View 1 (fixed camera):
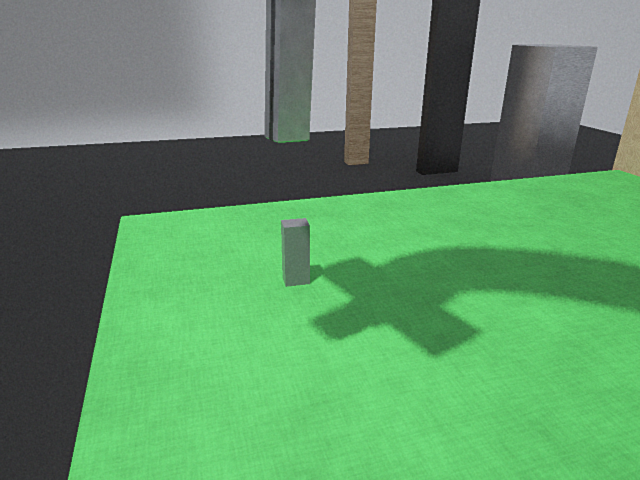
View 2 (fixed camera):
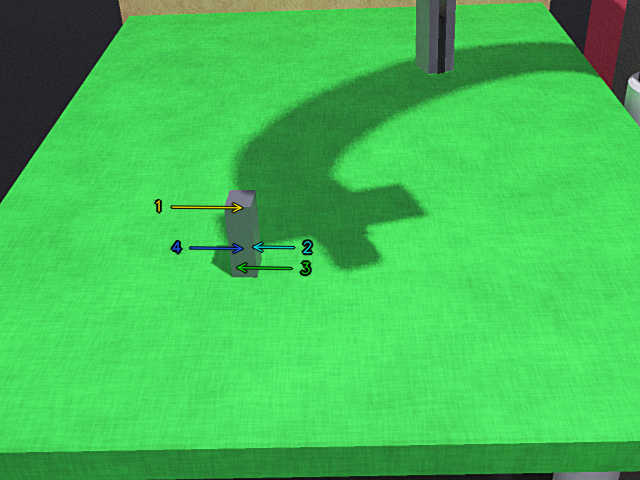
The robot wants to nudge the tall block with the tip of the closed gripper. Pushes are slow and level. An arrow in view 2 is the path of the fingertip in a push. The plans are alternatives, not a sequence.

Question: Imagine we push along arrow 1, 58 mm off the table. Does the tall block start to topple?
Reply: Yes

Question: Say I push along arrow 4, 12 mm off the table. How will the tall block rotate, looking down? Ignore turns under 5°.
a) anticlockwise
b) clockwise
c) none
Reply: b
